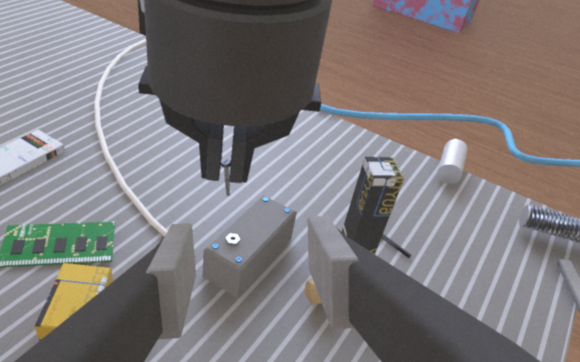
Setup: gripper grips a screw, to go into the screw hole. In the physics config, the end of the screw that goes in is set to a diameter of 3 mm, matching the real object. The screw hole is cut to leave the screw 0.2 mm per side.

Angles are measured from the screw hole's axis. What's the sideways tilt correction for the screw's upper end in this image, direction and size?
Right, 6°

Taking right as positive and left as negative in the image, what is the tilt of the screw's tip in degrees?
6°

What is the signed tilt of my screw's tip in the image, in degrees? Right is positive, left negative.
6°

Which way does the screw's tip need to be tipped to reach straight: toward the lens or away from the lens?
Toward the lens, by 6°.

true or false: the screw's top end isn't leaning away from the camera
true

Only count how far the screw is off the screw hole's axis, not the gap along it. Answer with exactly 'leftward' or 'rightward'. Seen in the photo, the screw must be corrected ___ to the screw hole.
rightward

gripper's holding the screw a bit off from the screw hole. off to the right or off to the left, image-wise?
to the left

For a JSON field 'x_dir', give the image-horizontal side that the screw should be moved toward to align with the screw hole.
right
